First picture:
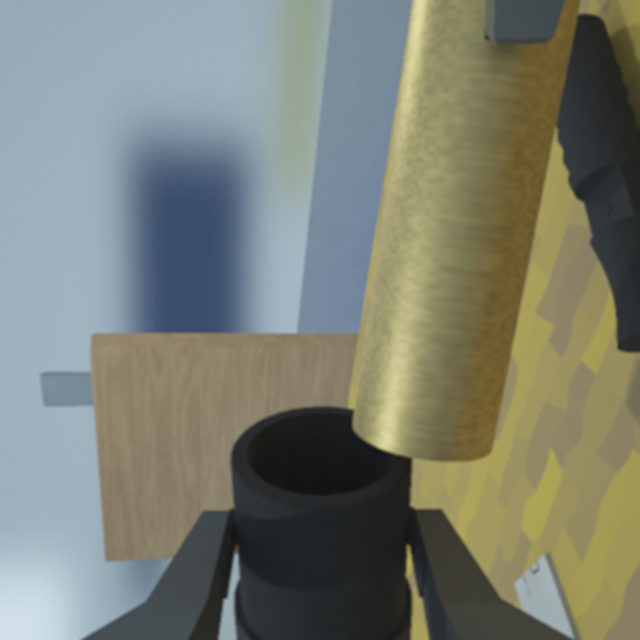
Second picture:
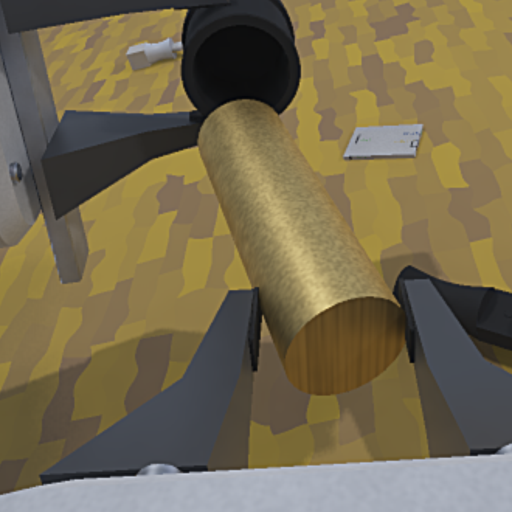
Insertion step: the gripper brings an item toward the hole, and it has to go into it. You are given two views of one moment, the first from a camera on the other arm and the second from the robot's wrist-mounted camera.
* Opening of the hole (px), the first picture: (321, 450)
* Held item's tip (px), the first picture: (421, 434)
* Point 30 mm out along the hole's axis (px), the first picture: (319, 281)
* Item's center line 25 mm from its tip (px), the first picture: (447, 282)
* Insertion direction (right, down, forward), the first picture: [0.02, 0.90, 0.44]
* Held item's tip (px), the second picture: (241, 138)
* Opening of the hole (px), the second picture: (241, 73)
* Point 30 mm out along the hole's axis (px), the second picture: (245, 114)
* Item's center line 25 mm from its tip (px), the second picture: (267, 190)
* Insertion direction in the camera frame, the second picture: [-0.14, -0.41, 0.90]
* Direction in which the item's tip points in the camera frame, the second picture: [-0.35, -0.50, 0.80]
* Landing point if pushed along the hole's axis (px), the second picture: (241, 132)
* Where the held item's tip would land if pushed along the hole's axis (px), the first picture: (420, 455)

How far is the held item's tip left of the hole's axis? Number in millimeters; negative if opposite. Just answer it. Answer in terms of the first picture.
-16.5

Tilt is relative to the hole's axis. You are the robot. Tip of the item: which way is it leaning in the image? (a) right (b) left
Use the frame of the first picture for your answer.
b

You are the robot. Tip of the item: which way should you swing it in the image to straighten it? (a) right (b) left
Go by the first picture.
a

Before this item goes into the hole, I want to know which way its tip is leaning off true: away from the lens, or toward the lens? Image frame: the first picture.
Toward the lens
